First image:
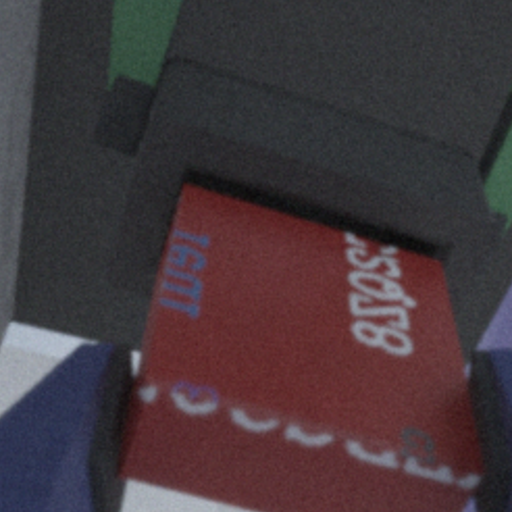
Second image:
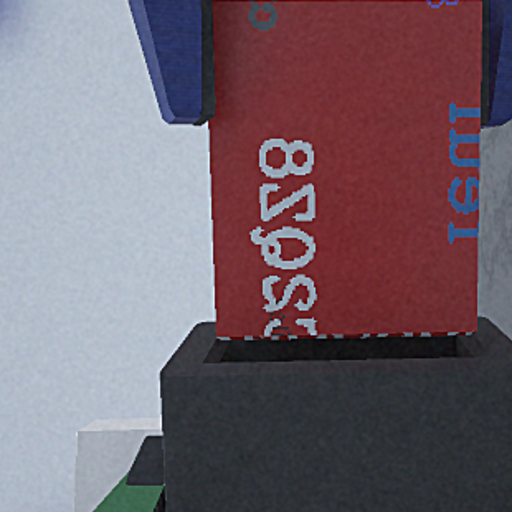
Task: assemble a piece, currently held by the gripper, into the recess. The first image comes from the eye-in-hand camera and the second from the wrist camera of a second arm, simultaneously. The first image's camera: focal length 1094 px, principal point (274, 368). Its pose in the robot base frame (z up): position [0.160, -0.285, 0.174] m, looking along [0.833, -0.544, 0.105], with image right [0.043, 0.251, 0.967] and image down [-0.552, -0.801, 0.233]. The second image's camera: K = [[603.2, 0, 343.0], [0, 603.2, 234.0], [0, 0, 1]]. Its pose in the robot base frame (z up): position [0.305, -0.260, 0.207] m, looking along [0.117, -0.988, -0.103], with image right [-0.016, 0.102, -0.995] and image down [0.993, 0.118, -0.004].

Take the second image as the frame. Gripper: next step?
It's lined up and straight, so push it straight in.
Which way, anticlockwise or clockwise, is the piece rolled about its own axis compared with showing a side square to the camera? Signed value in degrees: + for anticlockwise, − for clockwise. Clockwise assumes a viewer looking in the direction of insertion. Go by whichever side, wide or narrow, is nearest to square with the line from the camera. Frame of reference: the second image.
2
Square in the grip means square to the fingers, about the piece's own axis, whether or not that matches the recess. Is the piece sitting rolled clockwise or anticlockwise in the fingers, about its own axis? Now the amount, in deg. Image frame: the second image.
clockwise, 18 deg
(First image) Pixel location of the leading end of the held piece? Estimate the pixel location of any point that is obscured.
(299, 263)
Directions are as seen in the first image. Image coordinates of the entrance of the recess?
(298, 254)
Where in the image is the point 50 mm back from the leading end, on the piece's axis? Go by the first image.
(299, 428)
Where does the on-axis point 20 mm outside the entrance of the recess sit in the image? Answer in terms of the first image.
(298, 309)
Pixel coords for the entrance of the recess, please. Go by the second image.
(346, 341)
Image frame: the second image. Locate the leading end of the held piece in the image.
(345, 326)
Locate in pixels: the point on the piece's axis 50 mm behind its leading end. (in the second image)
(342, 69)
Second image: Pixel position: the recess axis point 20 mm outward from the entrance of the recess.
(345, 242)
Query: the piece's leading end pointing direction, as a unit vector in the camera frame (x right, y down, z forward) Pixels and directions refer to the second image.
[0.01, 0.99, 0.12]
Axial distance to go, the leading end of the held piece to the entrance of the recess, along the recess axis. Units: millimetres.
3 mm
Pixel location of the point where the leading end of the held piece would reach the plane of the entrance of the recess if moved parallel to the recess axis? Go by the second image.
(345, 341)
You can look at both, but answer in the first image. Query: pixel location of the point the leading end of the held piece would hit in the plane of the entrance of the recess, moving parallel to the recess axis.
(299, 255)
